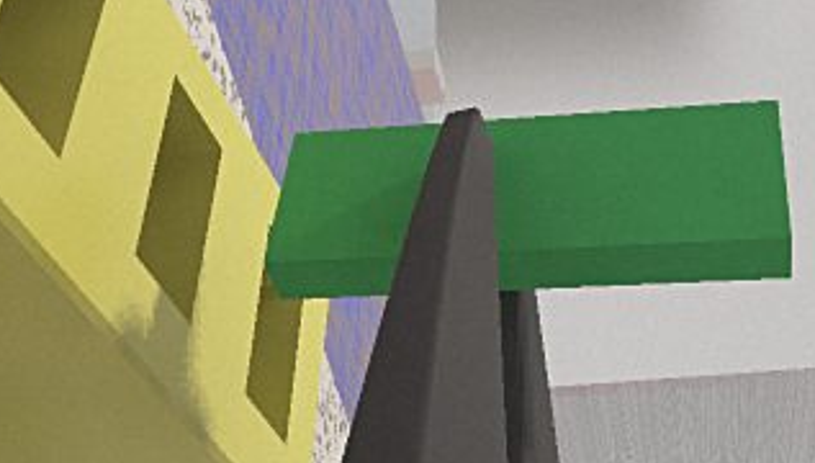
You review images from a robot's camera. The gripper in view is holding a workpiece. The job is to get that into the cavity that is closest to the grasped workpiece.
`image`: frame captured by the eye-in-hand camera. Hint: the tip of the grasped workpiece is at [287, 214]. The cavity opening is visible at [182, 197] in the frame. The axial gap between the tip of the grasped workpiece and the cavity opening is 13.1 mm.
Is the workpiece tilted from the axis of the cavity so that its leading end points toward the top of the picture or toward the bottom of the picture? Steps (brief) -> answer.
Leading end at [287, 214]
50 mm back along its center line: [709, 190]
If it were straight, that would be at [704, 146]
The difference has a component of 44.6 px toward the bottom of the picture
At about 8.89 px/mm, that's 44.6 / 8.89 = 5.0 mm
Its back end leans asin(5.0 / 50) = 6° that way, so its leading end points toward the top of the picture
Answer: Up
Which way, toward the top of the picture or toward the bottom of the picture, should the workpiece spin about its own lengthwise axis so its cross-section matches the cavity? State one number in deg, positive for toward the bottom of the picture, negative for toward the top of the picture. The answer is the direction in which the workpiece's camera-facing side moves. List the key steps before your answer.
Across its leading end, its midline runs from [271, 281] to [302, 152]
Matched to the cavity, that would run from [272, 285] to [301, 149]
So it's rolled about 3° toward the top of the picture
Answer: 3
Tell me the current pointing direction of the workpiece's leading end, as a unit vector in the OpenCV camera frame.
[-0.98, 0.05, 0.19]
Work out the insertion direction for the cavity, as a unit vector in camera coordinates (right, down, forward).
[-0.97, 0.15, 0.21]
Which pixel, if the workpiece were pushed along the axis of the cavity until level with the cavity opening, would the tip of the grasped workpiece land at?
[188, 230]
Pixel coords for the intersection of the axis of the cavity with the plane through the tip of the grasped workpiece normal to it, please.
[282, 180]
